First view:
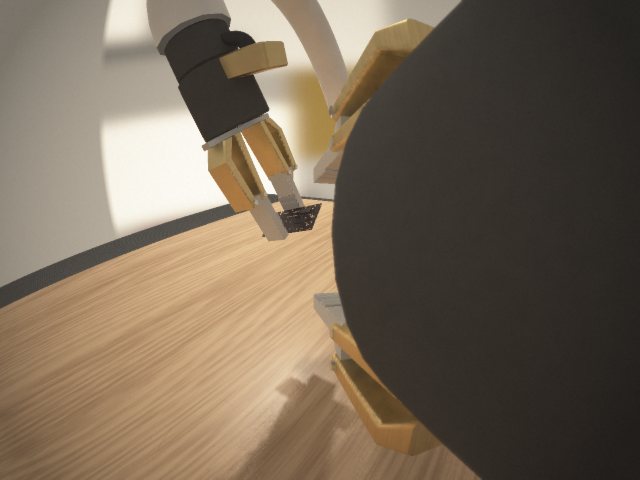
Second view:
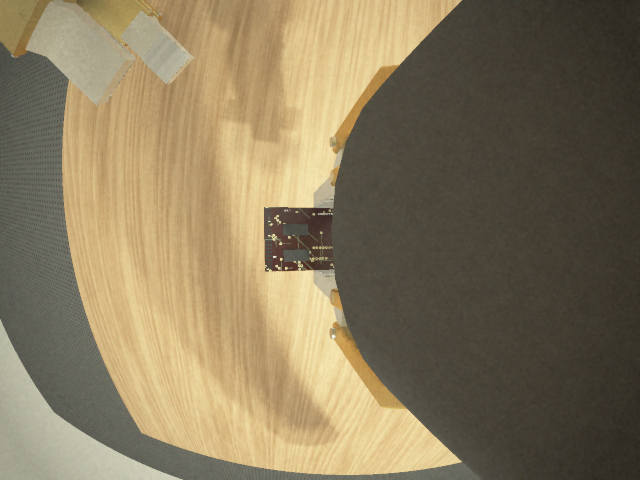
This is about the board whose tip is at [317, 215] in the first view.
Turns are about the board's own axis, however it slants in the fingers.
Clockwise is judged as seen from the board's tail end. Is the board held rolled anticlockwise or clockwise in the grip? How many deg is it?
13 degrees clockwise
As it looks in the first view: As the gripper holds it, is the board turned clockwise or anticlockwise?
Anticlockwise
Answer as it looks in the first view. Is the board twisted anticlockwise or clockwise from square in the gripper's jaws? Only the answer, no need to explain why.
Anticlockwise
